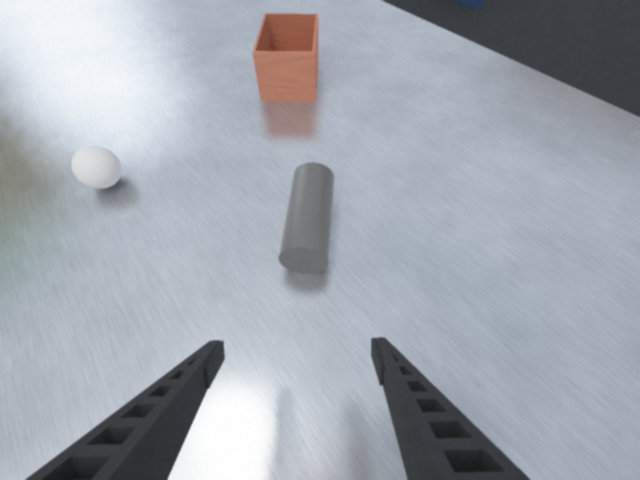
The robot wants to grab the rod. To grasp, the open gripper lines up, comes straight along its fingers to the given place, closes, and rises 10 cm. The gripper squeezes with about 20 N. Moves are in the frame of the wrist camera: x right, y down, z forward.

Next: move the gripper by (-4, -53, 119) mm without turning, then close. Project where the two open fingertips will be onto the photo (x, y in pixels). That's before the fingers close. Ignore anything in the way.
(264, 231) and (342, 230)

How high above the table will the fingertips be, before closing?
8 mm

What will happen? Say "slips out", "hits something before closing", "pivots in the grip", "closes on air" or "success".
success

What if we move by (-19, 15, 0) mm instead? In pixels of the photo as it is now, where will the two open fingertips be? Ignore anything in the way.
(180, 385) and (327, 382)

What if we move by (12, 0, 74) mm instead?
(276, 311) and (371, 309)

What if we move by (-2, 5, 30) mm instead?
(237, 340) and (358, 338)

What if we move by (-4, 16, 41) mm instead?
(239, 354) and (352, 352)

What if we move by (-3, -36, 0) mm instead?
(217, 264) and (363, 262)

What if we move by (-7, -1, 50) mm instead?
(237, 319) and (345, 317)
